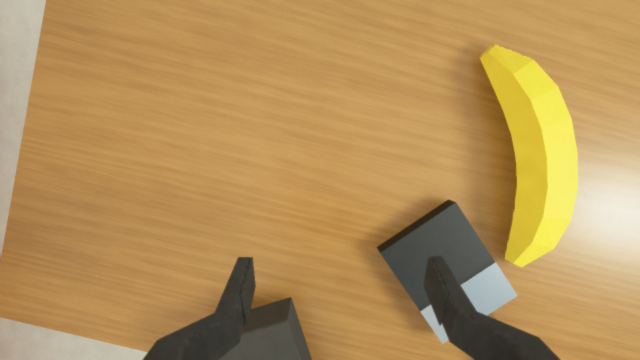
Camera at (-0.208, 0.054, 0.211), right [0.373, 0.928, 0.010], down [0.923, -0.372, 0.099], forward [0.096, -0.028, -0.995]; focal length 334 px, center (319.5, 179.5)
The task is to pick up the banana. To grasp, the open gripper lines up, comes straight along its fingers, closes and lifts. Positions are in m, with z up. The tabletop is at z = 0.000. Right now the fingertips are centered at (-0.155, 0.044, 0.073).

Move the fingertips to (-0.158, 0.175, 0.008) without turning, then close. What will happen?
It's held firmly, and lifts cleanly.
